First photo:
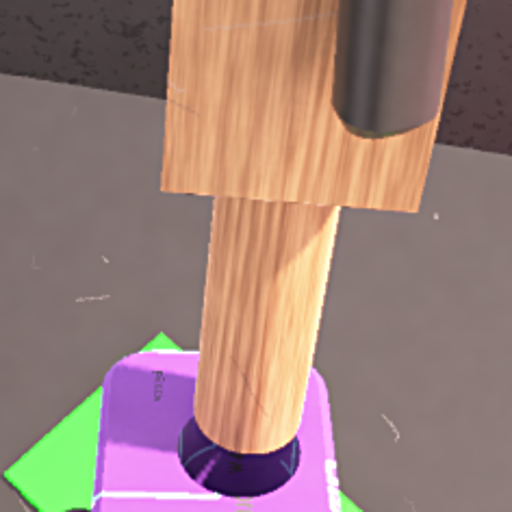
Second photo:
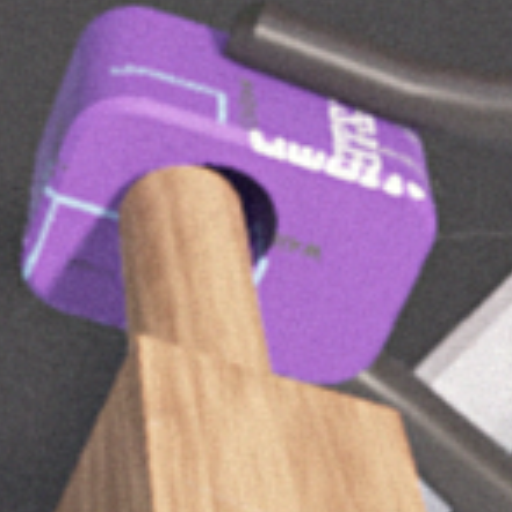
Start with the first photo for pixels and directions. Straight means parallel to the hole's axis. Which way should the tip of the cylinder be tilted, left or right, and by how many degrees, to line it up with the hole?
Right, 2.8 degrees
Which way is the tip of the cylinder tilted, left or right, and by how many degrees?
Left, 2.8 degrees
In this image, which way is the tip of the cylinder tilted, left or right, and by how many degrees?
Left, 2.8 degrees
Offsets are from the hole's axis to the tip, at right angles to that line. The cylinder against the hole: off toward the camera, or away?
away
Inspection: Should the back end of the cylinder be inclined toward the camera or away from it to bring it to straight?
The back end should be inclined 3.7° away from the camera.
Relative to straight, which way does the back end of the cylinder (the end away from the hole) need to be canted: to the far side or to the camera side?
Far side
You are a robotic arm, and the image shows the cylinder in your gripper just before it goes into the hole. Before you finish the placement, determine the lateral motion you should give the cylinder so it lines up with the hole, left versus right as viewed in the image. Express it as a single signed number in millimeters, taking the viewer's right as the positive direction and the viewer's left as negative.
-1 mm
